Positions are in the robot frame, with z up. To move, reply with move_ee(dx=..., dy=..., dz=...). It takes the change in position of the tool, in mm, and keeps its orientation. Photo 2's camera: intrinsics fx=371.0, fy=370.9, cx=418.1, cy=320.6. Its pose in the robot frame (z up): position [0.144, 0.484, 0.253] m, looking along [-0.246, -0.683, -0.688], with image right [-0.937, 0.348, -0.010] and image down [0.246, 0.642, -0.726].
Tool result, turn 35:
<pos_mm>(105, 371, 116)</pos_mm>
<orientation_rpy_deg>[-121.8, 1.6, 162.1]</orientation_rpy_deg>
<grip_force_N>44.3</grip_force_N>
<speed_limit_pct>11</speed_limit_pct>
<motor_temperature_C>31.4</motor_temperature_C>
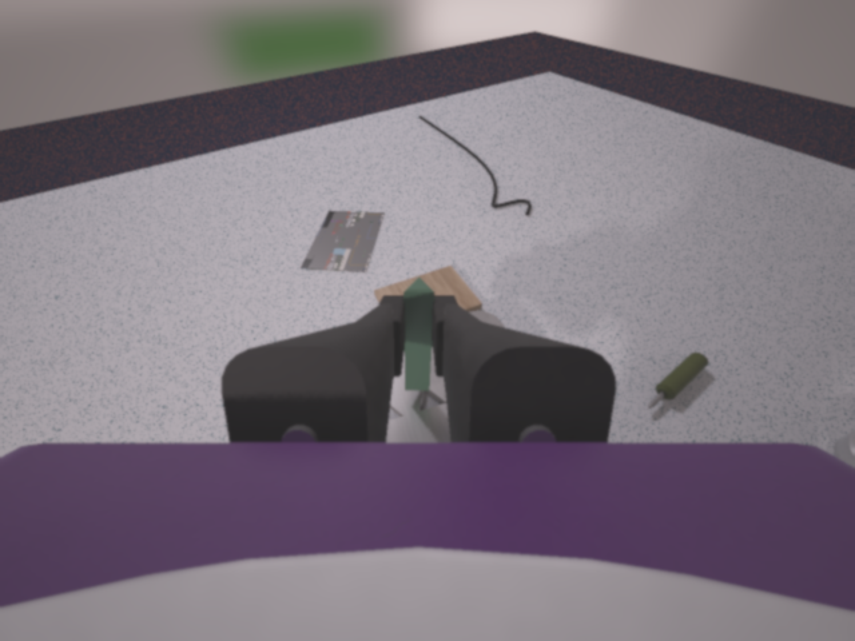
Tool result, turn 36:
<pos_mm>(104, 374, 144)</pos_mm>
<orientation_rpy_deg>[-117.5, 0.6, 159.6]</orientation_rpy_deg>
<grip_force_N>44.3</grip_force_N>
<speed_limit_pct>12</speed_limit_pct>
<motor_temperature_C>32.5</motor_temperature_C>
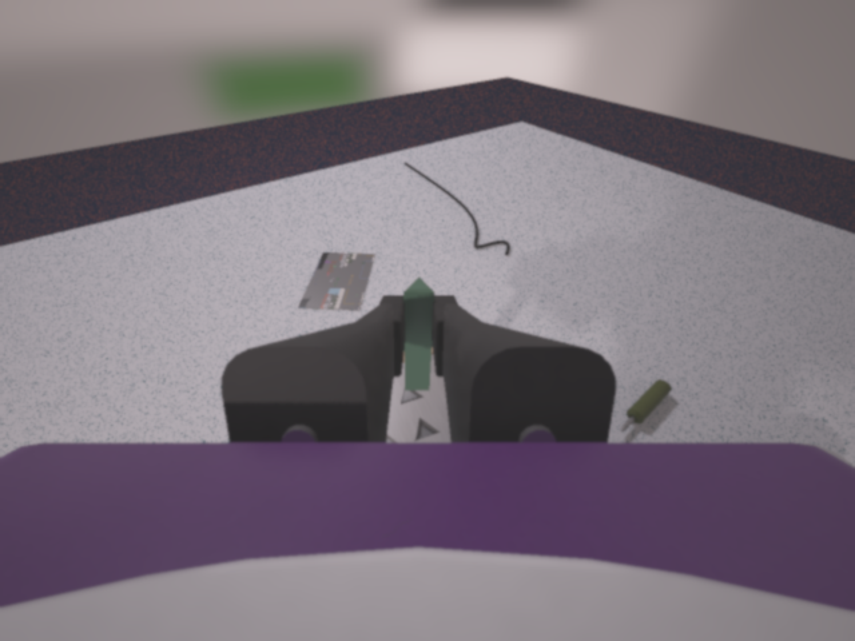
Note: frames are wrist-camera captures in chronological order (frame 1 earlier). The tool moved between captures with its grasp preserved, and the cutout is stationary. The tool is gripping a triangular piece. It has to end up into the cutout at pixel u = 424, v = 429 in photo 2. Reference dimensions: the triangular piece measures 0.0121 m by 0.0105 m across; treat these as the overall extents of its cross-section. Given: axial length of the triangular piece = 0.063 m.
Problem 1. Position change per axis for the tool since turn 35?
(-1, 3, 28)

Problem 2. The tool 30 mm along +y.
move_ee(dx=0, dy=30, dz=0)
